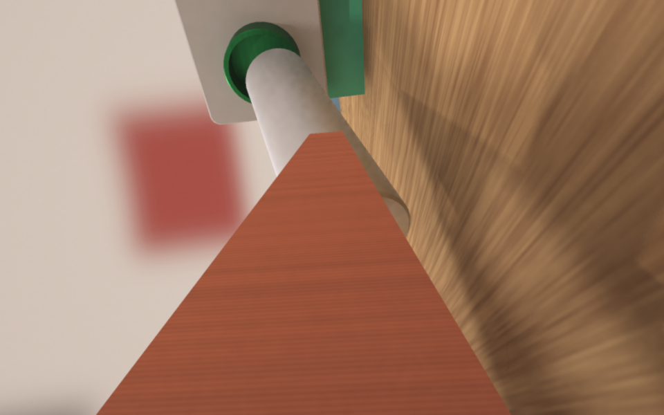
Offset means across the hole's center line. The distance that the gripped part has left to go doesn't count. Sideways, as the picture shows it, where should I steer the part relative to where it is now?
Further left
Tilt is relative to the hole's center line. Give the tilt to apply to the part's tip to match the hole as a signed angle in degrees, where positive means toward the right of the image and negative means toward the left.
+12°
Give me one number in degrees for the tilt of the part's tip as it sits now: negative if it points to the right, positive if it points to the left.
+12°
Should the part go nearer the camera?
No
